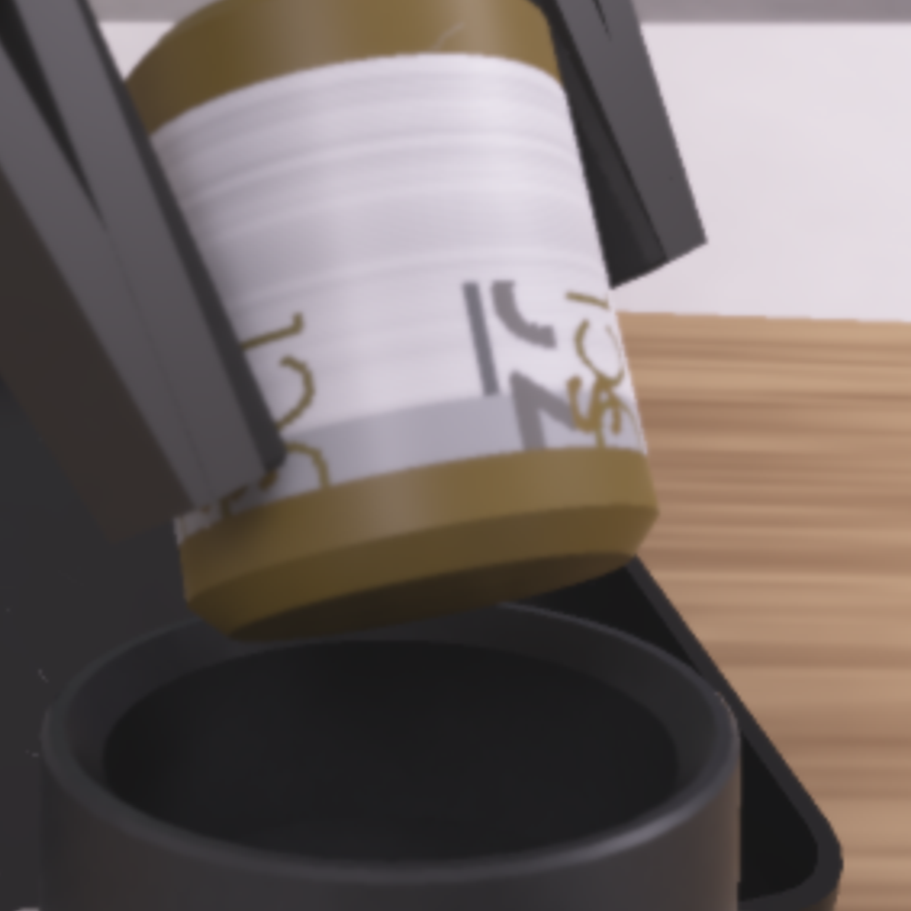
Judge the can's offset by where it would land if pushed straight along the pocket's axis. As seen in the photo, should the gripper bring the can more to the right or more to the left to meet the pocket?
It should bring it more to the left.
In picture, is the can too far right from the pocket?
Yes
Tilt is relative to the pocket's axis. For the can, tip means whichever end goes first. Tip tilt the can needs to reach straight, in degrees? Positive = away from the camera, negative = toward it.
+25.0°
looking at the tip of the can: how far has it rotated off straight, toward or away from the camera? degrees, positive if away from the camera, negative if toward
-25.0°
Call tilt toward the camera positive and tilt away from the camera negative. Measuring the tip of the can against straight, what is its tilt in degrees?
+25.0°
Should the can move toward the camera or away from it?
toward
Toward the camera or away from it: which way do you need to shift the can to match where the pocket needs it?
Toward
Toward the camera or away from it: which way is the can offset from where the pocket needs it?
Away
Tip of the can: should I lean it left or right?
Left.
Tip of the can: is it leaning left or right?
Right.
